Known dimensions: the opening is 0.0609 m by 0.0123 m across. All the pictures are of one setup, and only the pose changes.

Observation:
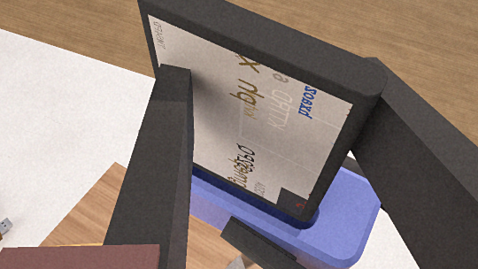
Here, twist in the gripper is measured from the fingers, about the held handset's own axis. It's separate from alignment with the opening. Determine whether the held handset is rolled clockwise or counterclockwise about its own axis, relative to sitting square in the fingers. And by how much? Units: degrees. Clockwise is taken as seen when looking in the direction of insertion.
clockwise, 29 degrees
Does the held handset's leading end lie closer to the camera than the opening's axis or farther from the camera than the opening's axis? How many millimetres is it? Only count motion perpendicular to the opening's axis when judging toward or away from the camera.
0 mm
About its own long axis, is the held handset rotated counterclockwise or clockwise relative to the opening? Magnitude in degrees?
0 degrees
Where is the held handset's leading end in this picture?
(241, 178)

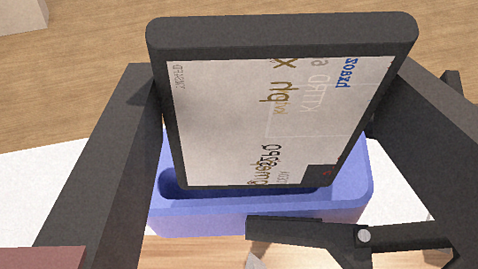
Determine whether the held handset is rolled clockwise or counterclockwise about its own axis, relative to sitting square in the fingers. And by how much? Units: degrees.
0 degrees
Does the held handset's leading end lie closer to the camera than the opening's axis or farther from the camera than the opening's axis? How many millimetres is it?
closer, 1 mm
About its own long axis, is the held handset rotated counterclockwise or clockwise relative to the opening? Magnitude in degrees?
0 degrees
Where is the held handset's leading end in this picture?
(255, 177)

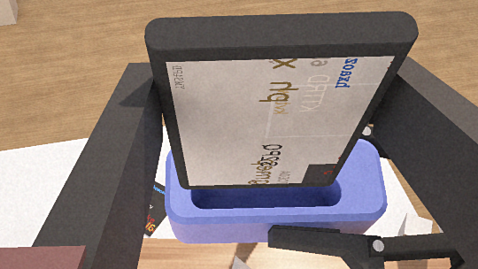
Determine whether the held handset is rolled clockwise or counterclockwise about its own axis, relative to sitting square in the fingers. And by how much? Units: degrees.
0 degrees
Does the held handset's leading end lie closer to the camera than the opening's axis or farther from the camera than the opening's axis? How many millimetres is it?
closer, 3 mm
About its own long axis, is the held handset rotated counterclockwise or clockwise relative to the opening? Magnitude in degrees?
0 degrees
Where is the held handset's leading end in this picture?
(256, 177)

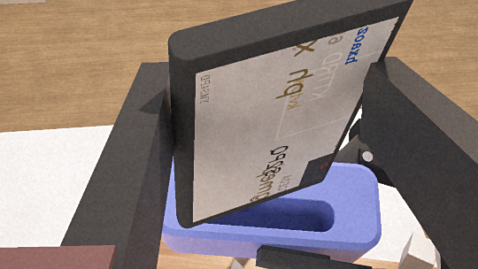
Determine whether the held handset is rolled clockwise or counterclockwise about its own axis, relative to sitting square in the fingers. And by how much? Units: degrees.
counterclockwise, 19 degrees
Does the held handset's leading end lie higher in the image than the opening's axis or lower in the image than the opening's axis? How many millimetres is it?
0 mm
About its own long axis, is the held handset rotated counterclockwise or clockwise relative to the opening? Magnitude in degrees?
counterclockwise, 25 degrees
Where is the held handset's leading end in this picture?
(252, 194)

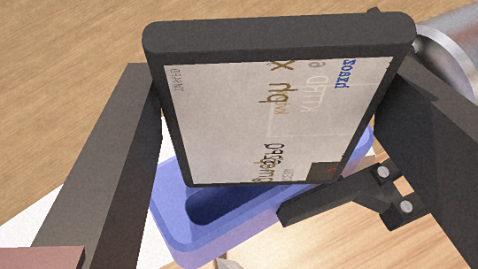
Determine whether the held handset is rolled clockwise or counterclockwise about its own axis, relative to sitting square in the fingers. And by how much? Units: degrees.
0 degrees
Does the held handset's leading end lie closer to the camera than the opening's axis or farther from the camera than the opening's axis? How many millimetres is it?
closer, 1 mm
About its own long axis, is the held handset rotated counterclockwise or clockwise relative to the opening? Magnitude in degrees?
clockwise, 28 degrees
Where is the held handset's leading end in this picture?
(260, 174)

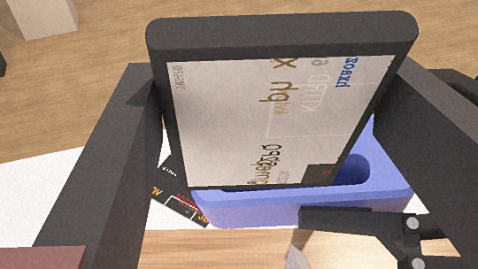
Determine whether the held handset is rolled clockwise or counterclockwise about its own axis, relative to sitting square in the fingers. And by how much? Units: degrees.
counterclockwise, 1 degree
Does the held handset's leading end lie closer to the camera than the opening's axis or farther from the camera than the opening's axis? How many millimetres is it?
closer, 6 mm
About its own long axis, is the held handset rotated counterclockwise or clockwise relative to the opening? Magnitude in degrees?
counterclockwise, 1 degree
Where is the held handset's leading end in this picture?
(255, 177)

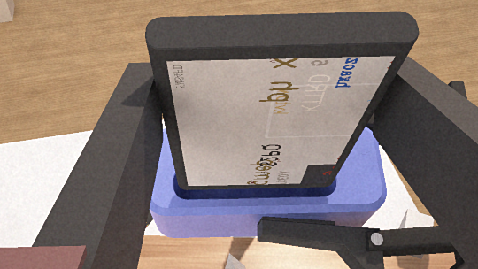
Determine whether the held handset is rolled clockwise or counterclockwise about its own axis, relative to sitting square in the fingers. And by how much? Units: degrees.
0 degrees
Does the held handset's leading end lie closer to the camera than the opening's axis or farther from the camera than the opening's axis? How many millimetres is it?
0 mm
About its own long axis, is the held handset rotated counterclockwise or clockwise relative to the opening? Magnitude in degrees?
0 degrees
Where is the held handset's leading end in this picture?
(255, 177)

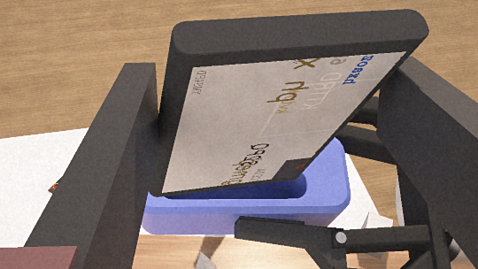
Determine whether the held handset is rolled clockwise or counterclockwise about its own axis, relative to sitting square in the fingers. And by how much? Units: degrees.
counterclockwise, 9 degrees
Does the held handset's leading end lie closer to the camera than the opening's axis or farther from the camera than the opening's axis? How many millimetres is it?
closer, 7 mm
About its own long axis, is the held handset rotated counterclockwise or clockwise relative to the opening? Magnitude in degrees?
counterclockwise, 9 degrees
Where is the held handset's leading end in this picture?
(225, 177)
